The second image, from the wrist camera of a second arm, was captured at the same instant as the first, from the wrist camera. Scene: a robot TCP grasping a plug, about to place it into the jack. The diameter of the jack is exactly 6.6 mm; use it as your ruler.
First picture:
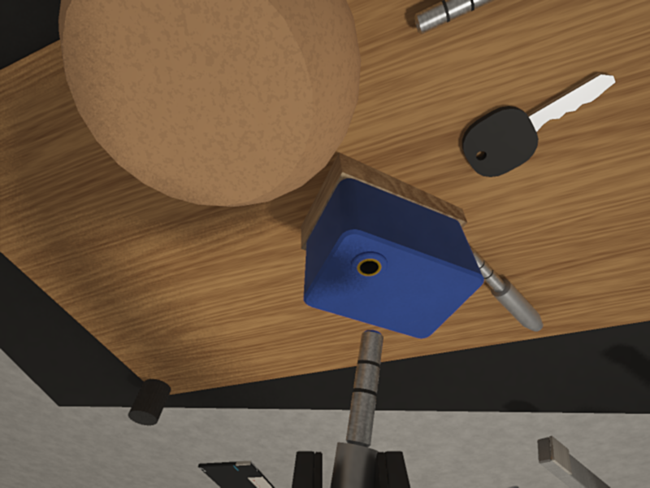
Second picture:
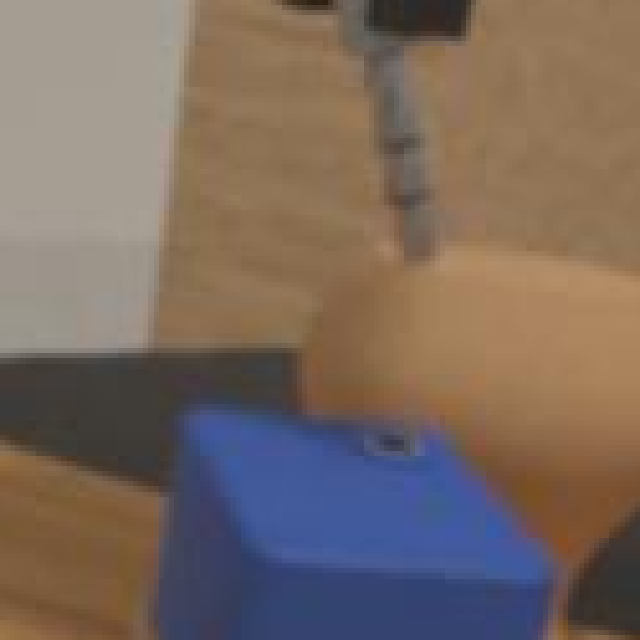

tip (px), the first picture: [372, 332]
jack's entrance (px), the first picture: [369, 267]
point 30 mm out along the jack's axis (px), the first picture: [378, 340]
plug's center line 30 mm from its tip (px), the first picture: [357, 446]
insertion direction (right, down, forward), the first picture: [0.00, -0.65, 0.76]
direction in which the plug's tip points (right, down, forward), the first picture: [0.19, -0.84, 0.51]
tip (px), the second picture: [422, 260]
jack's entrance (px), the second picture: [393, 444]
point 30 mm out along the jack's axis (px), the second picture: [433, 241]
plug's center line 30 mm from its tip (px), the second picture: [382, 48]
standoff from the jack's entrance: 27.1 mm
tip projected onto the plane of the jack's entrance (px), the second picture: [386, 441]
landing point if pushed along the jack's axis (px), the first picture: [365, 267]
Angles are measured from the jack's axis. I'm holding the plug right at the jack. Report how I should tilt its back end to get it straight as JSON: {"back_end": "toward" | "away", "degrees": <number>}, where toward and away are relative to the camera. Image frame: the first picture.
{"back_end": "toward", "degrees": 17}
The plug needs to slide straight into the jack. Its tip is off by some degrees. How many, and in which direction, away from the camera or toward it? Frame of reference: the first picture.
17 degrees, toward the camera.
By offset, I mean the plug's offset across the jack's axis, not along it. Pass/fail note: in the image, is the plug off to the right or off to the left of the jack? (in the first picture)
Off to the left
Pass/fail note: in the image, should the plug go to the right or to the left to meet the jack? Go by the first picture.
To the right
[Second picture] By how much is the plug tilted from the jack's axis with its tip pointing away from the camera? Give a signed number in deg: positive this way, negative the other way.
4
